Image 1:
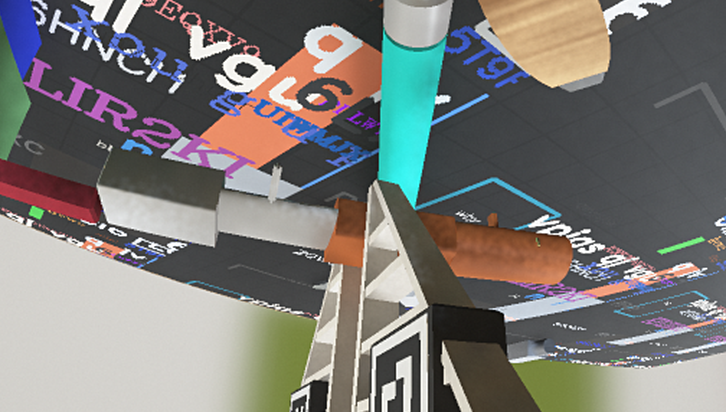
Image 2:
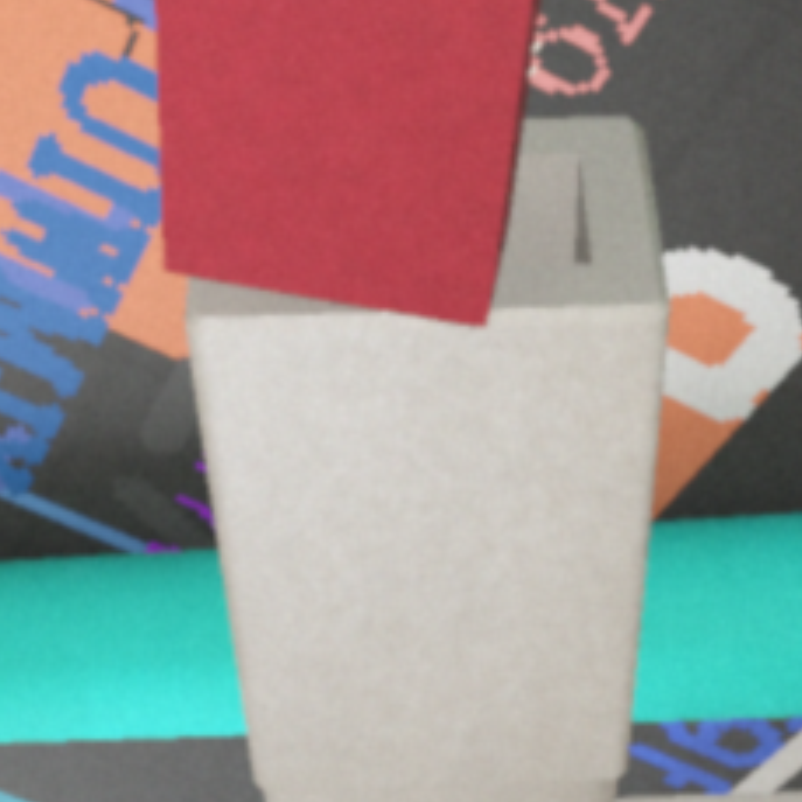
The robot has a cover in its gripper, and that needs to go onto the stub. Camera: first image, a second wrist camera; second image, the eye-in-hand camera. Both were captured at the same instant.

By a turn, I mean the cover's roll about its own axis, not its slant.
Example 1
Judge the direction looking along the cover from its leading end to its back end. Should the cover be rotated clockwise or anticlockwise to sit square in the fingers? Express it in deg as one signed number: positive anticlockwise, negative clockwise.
-4
